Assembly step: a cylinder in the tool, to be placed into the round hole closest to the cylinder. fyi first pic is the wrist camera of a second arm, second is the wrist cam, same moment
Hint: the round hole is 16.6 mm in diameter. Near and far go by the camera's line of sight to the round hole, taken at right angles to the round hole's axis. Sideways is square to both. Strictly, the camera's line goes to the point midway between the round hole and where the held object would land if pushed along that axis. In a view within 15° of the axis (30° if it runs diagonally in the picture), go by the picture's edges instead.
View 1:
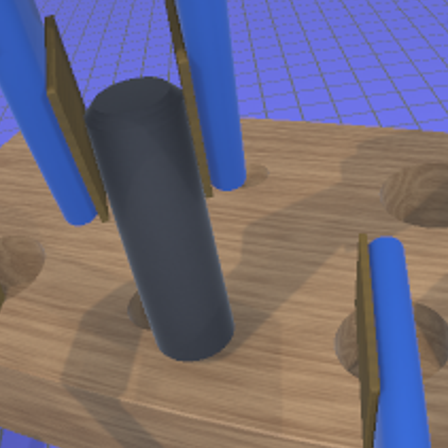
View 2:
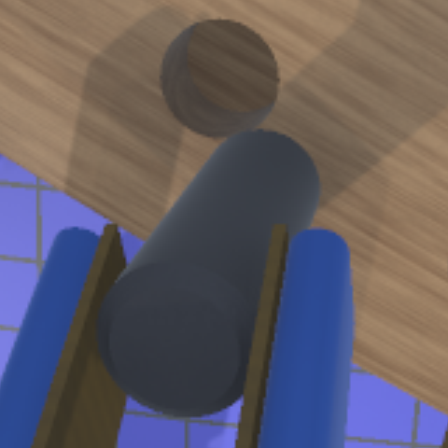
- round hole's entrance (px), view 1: (163, 303)
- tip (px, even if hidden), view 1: (196, 337)
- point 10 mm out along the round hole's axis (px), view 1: (153, 268)
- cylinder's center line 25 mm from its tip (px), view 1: (168, 240)
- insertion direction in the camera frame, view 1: [0.09, 0.80, 0.59]
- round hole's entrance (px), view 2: (219, 79)
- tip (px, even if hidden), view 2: (263, 183)
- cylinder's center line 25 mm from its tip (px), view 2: (230, 244)
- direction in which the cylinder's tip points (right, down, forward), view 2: [0.00, -0.29, 0.96]
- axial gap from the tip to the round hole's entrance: 0.15 cm
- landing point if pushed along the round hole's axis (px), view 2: (265, 180)
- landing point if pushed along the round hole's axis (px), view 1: (198, 342)

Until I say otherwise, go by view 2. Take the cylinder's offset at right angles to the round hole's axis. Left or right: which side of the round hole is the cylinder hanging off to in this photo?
right

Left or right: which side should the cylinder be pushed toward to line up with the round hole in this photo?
left

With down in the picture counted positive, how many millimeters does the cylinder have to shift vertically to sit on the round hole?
-14.3 mm

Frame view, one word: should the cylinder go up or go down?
up

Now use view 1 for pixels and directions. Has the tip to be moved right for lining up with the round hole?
no

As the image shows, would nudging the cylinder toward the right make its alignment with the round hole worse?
Yes

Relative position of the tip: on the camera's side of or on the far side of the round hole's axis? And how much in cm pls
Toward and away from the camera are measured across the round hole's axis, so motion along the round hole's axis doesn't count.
1.47 cm to the camera's side
